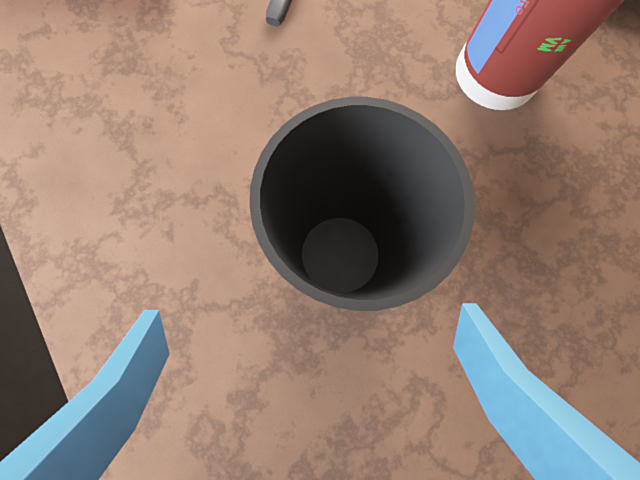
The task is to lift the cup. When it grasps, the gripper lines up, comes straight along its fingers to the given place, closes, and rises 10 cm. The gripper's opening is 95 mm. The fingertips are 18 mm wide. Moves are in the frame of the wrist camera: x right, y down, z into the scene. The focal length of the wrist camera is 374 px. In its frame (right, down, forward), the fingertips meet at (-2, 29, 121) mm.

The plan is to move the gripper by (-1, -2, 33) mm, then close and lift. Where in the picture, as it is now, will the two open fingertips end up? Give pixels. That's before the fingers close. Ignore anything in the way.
(196, 307) and (426, 302)

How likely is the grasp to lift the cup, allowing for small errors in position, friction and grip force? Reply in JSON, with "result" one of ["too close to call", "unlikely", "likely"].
{"result": "unlikely"}
